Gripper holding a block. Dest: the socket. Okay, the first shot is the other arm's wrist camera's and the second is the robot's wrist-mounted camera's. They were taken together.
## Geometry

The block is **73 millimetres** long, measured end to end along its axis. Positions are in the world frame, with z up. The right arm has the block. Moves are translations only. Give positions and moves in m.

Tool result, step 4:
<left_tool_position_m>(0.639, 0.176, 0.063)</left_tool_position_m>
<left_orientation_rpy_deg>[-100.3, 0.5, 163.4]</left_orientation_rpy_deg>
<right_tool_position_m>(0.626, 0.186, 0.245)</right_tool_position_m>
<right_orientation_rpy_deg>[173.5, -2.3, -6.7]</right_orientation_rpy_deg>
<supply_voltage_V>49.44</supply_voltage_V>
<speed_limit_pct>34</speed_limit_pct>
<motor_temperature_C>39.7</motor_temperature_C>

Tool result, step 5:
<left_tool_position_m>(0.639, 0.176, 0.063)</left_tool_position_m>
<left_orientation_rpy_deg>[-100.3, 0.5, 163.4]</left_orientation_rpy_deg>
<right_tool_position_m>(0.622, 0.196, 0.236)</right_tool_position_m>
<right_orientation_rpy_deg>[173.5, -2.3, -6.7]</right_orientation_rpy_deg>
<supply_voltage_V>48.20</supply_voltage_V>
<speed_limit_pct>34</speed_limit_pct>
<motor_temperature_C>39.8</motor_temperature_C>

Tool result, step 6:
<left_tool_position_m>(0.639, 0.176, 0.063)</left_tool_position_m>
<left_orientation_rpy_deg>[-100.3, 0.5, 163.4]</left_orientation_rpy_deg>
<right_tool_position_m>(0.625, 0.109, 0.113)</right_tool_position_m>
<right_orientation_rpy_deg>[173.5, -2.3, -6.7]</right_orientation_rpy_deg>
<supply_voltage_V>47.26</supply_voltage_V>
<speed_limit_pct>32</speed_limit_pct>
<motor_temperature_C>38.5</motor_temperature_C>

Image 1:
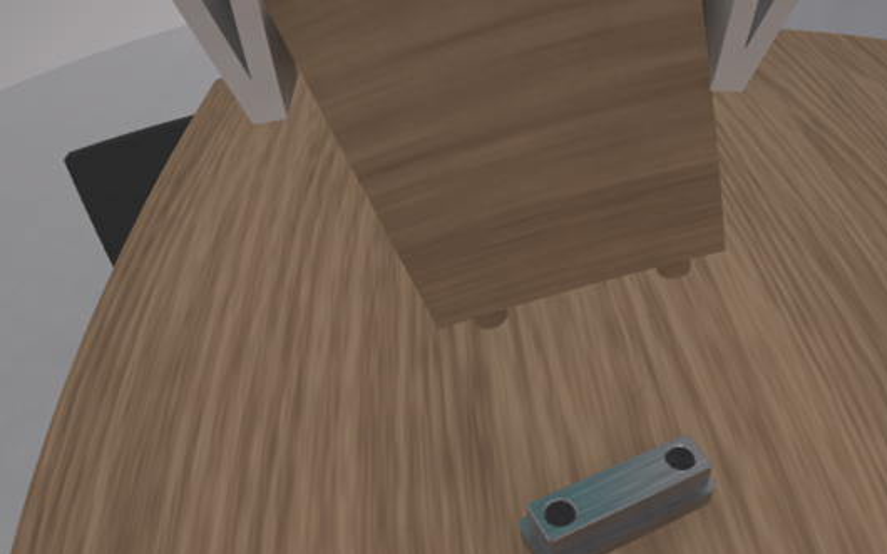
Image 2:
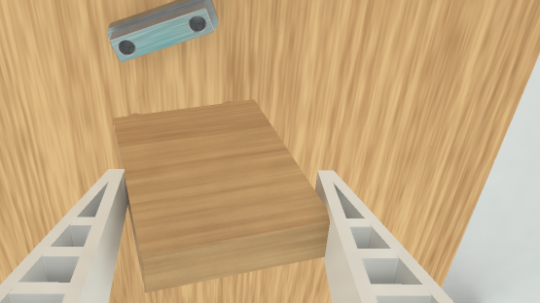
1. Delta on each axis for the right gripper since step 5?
(0.003, -0.087, -0.123)
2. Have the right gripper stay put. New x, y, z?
(0.625, 0.109, 0.113)
